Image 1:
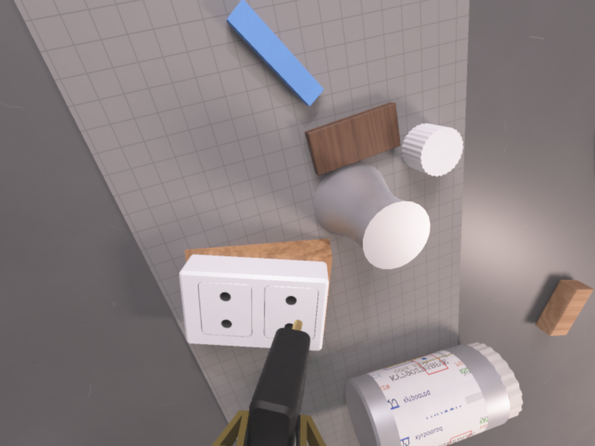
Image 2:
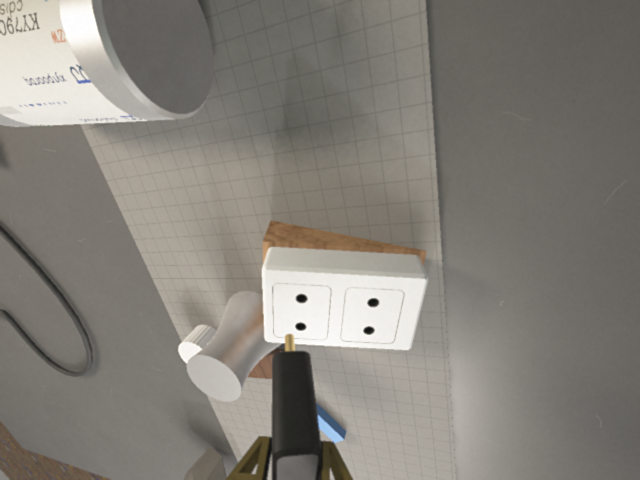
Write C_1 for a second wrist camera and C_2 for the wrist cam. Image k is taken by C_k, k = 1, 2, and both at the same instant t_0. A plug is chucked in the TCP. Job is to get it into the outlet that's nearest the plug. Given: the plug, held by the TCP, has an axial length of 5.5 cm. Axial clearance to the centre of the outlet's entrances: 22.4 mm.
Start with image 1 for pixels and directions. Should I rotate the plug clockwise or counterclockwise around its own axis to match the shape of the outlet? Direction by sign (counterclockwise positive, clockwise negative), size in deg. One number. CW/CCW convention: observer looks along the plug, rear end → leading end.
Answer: 2
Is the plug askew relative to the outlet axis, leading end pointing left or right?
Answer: Right
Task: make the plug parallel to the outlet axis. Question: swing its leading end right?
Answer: No
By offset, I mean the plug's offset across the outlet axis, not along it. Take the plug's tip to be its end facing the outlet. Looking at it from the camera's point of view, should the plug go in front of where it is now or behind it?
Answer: behind
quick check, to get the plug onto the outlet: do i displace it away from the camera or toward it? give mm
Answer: away from the camera, 3.5 mm
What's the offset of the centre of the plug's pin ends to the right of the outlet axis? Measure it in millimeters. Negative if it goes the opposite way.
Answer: 4.1
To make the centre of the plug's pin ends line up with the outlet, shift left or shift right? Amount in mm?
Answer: 4.1 mm left
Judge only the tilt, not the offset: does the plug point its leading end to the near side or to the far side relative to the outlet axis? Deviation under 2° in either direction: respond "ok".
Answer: Far side
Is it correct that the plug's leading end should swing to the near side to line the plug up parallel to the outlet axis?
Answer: Yes
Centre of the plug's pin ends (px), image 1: (296, 338)
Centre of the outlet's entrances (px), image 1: (290, 314)
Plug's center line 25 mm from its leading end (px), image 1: (286, 377)
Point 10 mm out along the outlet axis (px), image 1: (289, 326)
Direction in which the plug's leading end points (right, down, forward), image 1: [0.17, -0.34, 0.93]
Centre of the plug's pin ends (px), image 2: (288, 350)
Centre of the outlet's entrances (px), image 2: (301, 313)
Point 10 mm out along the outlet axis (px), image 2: (299, 326)
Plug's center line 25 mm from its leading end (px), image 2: (291, 399)
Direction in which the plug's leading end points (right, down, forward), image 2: [-0.12, -0.52, 0.85]
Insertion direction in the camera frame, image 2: [0.03, -0.48, 0.88]
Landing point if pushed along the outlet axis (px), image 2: (293, 317)
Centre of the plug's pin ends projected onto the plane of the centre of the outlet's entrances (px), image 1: (297, 309)
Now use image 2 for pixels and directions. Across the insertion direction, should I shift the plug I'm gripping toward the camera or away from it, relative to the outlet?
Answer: I should shift it toward the camera.
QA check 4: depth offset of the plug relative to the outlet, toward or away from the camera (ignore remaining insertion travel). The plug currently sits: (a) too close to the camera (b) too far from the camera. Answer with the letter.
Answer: b
